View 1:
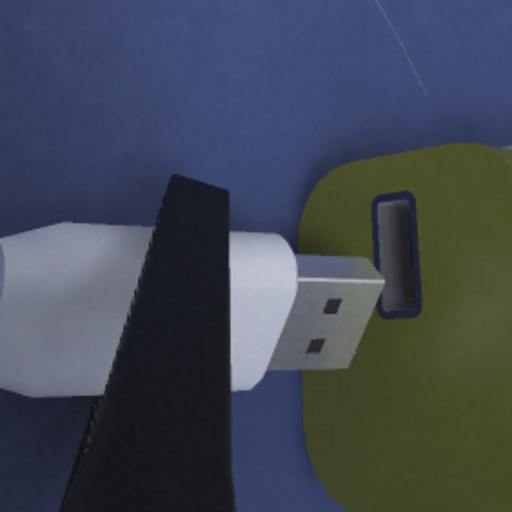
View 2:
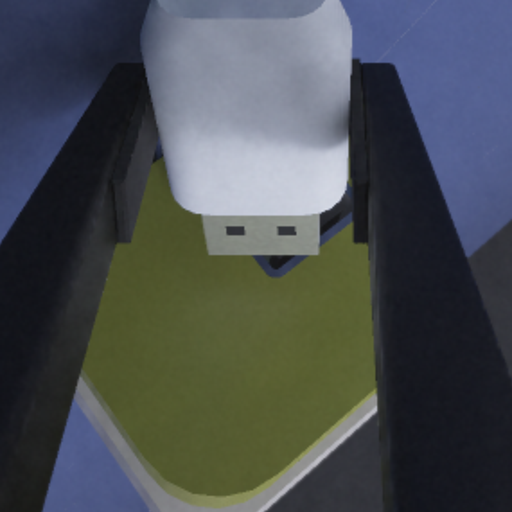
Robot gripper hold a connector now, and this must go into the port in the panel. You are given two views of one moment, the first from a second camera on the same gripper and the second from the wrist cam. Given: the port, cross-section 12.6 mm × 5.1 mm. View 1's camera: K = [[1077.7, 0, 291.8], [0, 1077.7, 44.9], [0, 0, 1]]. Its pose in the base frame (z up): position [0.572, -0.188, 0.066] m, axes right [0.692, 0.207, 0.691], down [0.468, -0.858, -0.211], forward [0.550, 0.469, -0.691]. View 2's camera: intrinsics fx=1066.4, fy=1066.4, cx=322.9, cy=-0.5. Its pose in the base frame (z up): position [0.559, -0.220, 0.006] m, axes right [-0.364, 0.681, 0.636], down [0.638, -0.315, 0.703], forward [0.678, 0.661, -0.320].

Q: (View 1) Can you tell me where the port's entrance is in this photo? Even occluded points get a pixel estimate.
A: (396,254)

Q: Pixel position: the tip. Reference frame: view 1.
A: (358,313)

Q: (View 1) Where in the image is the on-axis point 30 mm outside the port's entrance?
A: (194,247)

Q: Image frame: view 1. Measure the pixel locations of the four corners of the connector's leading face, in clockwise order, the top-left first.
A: (367,256), (387,281), (348,370), (331,343)

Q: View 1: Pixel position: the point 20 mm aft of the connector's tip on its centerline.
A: (195,311)

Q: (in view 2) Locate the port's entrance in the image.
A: (303,221)

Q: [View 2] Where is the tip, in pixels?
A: (264,237)

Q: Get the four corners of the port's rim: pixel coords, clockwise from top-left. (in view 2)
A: (247,237), (330,174), (357,207), (275,271)

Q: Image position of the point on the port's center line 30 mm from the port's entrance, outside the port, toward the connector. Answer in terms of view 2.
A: (336,118)

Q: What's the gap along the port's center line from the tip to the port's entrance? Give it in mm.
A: 7.0 mm

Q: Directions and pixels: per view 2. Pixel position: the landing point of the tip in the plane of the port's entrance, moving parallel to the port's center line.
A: (259,255)

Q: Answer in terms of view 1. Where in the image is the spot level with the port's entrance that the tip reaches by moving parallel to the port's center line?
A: (399,312)

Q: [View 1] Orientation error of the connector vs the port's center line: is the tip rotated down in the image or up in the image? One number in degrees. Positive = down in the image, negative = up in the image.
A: 1

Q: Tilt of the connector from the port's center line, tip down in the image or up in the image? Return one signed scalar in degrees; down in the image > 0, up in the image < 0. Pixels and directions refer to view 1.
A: 1

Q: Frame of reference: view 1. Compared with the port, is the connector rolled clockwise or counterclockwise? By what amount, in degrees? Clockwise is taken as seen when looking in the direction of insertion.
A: 40° clockwise

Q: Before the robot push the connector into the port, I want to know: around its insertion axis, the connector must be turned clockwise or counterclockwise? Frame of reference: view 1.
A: Counterclockwise

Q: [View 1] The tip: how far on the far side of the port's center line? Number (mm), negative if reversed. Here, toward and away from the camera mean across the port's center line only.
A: -0.5

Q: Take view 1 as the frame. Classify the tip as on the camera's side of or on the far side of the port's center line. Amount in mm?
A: 0.5 mm to the camera's side

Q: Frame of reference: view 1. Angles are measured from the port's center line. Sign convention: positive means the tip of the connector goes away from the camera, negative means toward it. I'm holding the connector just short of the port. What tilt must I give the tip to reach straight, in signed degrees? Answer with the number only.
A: 12
